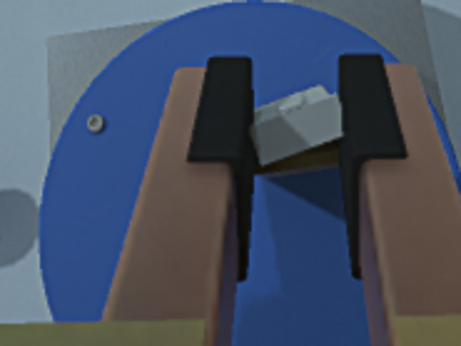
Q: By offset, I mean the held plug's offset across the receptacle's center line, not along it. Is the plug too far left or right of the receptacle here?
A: left

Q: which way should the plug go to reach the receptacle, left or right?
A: right

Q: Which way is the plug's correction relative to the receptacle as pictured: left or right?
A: Right

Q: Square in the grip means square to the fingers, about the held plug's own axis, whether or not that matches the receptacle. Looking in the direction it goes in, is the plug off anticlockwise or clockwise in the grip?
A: anticlockwise

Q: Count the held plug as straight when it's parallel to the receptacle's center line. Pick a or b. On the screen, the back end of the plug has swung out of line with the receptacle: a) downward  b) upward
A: a

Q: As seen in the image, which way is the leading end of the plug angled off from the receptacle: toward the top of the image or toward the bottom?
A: top

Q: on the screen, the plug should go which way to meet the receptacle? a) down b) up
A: a

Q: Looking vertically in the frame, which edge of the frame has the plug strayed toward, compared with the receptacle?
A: The top edge

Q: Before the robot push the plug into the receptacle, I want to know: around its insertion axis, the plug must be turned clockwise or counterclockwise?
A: Clockwise

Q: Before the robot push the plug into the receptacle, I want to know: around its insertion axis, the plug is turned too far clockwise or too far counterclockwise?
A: Too far counterclockwise

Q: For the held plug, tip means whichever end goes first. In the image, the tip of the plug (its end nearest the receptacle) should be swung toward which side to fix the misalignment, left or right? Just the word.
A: right
